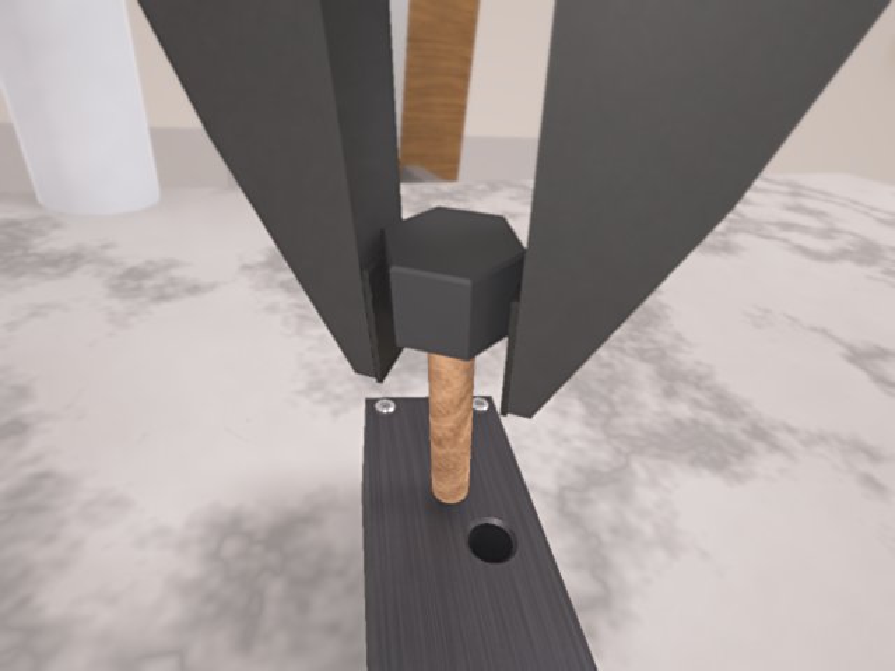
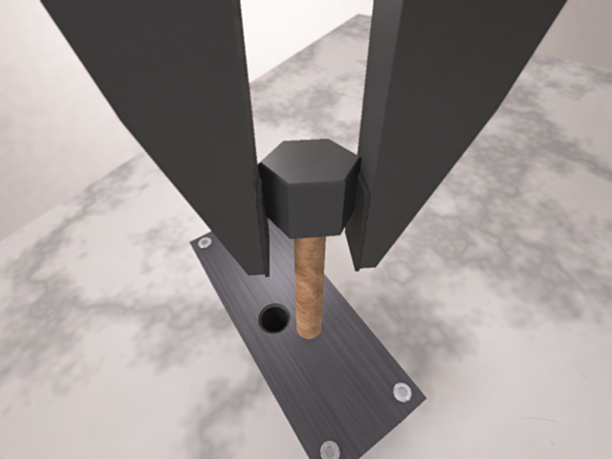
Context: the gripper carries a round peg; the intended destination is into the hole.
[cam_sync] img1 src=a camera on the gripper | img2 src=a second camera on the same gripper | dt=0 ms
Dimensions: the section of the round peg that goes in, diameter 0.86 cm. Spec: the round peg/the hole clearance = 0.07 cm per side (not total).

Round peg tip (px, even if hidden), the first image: (450, 488)
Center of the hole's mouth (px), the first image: (491, 539)
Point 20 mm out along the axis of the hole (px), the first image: (507, 476)
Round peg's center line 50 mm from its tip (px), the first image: (451, 323)
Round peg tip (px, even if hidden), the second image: (308, 328)
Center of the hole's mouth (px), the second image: (274, 318)
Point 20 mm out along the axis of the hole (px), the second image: (266, 292)
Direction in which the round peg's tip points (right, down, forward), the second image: [0.00, 0.76, 0.65]
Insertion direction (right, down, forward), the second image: [0.04, 0.62, 0.78]
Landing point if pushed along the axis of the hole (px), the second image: (309, 332)
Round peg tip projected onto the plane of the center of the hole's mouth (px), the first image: (448, 498)
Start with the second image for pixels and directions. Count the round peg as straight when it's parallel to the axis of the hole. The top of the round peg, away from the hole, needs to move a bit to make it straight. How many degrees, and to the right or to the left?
5° to the left
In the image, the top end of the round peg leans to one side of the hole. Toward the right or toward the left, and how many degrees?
Toward the right, 5°
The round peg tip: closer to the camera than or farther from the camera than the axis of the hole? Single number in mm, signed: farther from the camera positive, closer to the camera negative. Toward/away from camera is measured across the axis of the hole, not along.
-8.2
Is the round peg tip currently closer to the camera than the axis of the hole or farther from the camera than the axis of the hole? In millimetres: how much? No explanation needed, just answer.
Closer, 8.2 mm
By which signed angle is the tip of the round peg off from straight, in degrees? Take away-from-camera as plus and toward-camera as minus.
-10°
